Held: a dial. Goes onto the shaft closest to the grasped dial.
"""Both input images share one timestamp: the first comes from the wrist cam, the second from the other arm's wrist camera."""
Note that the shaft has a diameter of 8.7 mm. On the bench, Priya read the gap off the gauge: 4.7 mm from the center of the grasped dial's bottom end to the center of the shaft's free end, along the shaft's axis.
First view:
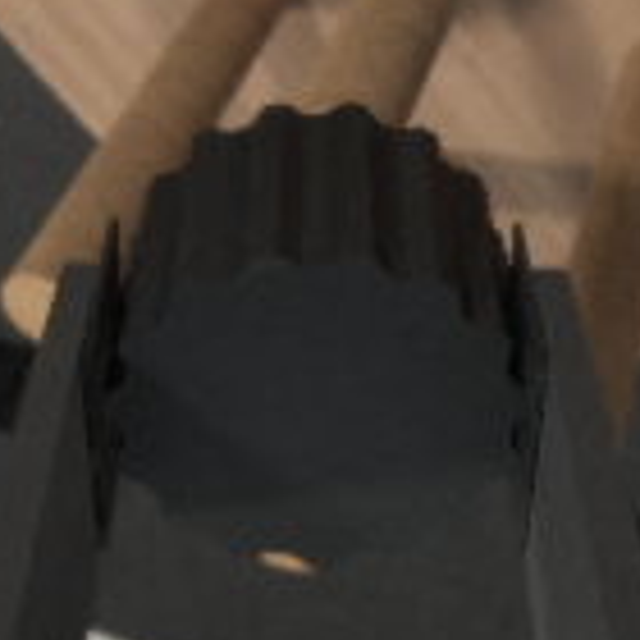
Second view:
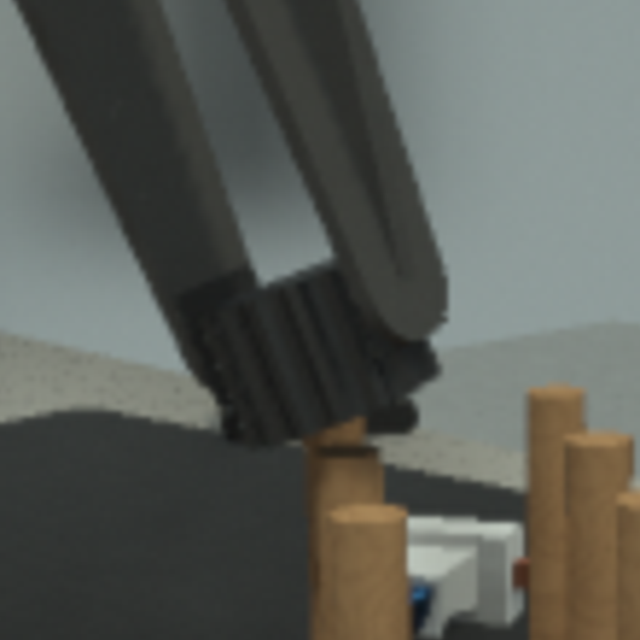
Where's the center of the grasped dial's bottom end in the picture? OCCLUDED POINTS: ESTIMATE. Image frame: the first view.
(317, 260)

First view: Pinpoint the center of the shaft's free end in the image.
(312, 192)

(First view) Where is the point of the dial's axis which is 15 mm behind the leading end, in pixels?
(316, 395)

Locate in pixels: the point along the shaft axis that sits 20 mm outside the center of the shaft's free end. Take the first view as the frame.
(215, 386)

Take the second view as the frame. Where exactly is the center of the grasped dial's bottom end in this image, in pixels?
(344, 409)

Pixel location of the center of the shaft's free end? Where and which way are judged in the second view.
(348, 450)

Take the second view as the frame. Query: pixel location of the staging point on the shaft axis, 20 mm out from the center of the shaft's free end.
(342, 293)

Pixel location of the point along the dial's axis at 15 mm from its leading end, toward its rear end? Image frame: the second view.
(301, 299)

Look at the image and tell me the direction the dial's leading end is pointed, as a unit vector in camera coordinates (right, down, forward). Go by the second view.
[0.36, 0.91, 0.19]

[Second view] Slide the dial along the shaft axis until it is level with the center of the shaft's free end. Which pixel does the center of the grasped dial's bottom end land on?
(345, 446)

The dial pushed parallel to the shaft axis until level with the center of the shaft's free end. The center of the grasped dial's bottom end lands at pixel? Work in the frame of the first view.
(337, 218)

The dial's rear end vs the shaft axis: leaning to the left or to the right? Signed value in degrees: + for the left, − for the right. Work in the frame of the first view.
-14

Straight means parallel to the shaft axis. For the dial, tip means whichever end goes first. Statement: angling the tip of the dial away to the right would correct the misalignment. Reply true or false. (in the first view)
true

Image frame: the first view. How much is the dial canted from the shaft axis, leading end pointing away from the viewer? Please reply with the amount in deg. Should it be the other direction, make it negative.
14

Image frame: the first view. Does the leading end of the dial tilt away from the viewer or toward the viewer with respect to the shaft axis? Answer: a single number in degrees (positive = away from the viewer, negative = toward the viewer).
14

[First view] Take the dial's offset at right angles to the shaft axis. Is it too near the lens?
No

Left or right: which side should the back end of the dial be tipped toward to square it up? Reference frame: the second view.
Right

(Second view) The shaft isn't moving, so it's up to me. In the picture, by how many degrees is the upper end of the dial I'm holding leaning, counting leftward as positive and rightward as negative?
19°
